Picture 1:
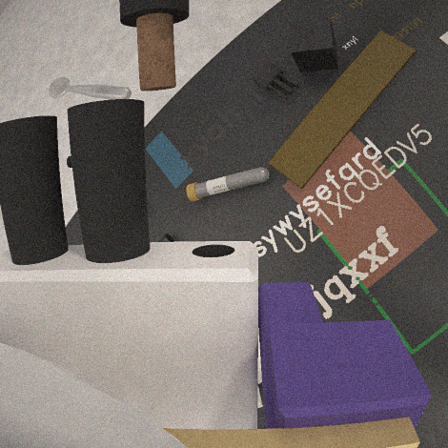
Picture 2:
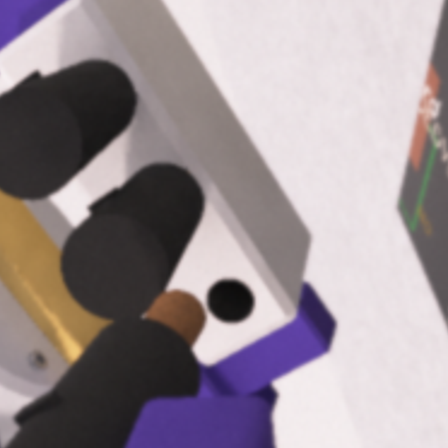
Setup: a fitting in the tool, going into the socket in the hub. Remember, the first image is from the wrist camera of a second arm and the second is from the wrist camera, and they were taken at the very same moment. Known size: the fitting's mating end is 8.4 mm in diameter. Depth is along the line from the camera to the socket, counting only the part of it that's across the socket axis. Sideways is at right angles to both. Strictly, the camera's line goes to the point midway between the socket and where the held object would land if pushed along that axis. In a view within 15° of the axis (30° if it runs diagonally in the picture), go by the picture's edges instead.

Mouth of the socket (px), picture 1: (213, 250)
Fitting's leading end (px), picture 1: (158, 88)
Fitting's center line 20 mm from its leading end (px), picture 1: (154, 10)
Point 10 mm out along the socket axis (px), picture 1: (211, 207)
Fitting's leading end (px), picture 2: (180, 314)
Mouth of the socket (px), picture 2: (230, 301)
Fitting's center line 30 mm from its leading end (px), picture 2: (113, 419)
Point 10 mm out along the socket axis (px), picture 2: (222, 322)
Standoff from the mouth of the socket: 37.9 mm
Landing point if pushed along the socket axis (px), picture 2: (221, 232)
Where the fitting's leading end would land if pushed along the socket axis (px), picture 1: (166, 243)
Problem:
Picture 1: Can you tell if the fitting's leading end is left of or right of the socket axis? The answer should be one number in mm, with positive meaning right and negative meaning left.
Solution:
-11.1
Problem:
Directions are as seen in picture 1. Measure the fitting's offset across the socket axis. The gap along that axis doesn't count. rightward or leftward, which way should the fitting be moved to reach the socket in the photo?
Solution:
rightward
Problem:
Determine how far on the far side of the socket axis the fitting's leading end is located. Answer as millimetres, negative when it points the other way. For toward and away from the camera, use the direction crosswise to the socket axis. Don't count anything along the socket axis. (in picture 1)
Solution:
8.6
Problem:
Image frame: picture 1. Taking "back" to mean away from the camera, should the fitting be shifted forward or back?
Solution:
forward
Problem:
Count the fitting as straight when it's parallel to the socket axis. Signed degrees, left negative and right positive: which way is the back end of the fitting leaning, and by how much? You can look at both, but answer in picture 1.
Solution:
-2°
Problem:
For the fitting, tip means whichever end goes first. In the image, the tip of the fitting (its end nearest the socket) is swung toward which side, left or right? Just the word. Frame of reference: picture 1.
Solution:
right
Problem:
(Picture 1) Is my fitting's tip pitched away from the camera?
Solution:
Yes.
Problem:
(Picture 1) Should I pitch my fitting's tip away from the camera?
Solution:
No.
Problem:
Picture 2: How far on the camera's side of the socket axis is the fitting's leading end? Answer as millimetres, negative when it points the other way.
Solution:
12.2
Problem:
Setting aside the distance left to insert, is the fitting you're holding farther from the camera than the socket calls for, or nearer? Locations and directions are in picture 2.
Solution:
Nearer
